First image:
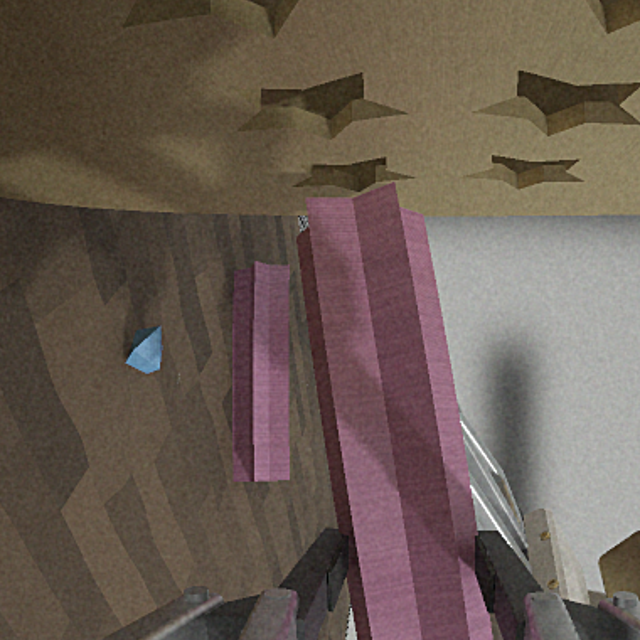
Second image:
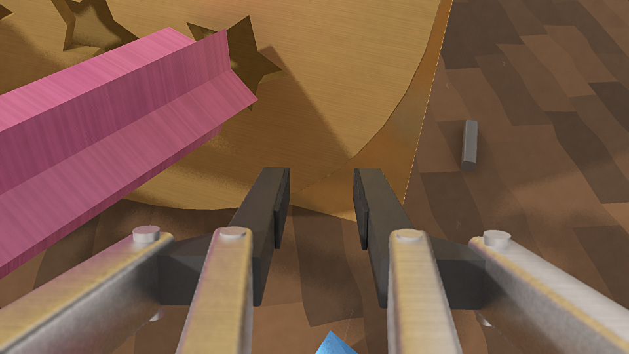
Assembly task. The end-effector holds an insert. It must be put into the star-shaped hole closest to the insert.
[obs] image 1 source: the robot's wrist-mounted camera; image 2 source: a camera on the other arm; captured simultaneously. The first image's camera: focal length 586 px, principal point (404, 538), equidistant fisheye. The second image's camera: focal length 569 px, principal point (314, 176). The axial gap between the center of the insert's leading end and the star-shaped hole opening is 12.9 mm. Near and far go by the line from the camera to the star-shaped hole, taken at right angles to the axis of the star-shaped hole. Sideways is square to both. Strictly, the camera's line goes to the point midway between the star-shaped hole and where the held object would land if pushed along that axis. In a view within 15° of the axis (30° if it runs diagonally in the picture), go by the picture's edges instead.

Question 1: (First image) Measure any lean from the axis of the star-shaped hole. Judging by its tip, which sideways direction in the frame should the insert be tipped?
Right

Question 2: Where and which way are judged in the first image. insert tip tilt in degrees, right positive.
-6

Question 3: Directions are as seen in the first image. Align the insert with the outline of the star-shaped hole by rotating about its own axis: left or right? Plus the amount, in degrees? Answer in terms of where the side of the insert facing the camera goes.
Left, 2 degrees

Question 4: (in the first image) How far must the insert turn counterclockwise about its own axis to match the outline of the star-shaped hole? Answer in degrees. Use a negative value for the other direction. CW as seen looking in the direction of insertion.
2

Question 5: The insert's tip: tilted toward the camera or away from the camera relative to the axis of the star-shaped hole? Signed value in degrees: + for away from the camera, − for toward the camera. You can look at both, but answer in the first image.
15

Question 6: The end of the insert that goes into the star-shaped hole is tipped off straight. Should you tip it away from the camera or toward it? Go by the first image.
toward

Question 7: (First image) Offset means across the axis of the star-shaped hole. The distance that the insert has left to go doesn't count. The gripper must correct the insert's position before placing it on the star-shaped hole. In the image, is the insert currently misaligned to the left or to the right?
To the right

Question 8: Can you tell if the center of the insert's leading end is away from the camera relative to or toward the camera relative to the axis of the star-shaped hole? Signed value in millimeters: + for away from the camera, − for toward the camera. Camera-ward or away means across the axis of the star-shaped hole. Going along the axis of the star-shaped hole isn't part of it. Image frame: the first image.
-3

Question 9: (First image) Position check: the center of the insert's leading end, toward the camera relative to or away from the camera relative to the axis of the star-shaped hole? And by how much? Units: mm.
Toward, 3 mm

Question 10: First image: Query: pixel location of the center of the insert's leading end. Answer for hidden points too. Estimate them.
(356, 215)

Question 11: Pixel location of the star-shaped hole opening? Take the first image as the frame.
(350, 175)

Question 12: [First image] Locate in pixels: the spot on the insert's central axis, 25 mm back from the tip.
(369, 297)

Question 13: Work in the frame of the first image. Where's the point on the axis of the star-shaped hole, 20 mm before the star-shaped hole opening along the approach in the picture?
(352, 242)

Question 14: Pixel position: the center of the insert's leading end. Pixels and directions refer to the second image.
(207, 76)

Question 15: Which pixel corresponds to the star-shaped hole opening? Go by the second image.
(233, 62)

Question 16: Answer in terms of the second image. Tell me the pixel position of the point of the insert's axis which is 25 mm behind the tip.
(150, 107)

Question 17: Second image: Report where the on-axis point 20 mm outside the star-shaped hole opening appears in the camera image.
(207, 96)

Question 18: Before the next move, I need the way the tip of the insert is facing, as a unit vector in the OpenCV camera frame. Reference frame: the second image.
[0.50, -0.47, 0.73]

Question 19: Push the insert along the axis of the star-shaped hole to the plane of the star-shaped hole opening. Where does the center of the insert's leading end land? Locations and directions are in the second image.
(224, 55)

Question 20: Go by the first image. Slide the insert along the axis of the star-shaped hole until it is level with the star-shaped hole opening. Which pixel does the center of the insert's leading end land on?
(355, 172)

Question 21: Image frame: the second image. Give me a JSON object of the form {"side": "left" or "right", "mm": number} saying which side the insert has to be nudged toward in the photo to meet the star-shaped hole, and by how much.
{"side": "right", "mm": 4}

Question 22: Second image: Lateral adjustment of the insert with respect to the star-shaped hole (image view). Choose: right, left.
Right
